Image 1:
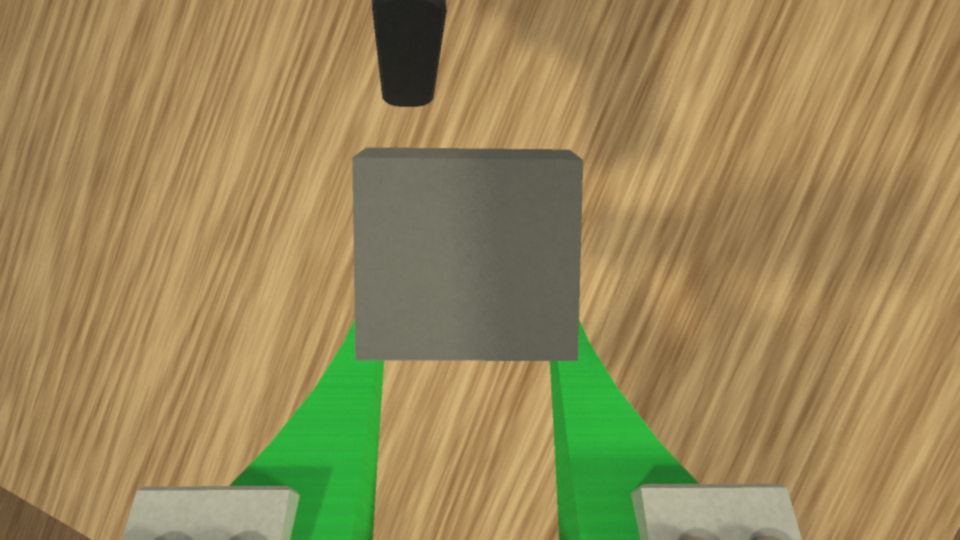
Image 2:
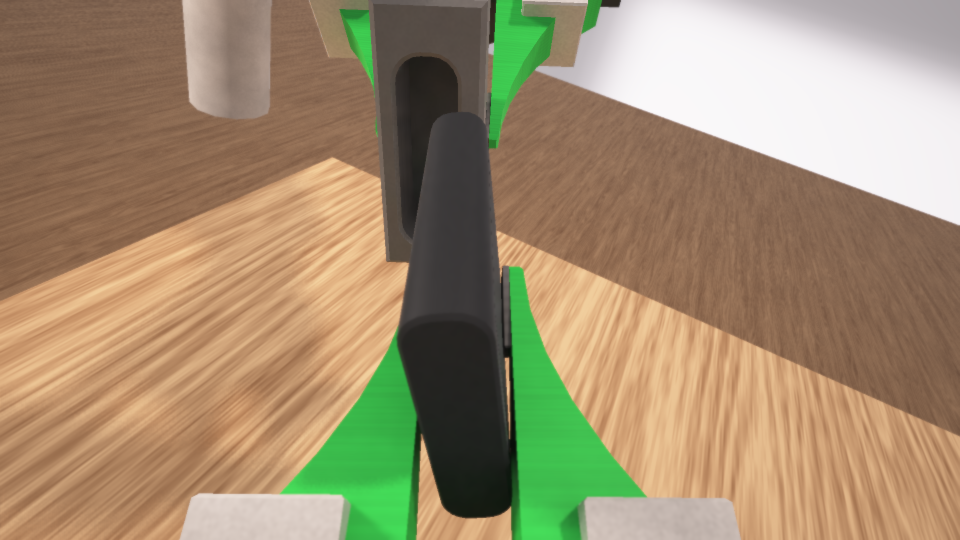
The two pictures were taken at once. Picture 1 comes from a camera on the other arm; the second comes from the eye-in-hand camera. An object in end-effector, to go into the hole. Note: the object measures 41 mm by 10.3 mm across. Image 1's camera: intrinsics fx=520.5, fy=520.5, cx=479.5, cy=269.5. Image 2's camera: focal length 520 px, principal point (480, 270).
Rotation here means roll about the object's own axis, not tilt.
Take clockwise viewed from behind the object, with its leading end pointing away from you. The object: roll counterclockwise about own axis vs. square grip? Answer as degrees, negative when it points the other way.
+7

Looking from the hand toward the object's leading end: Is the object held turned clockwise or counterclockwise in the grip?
counterclockwise

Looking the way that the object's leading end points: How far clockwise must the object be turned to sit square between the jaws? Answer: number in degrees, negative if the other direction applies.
+7

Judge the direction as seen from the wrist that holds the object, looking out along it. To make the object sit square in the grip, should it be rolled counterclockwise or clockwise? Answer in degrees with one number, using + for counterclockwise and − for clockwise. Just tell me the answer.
-7
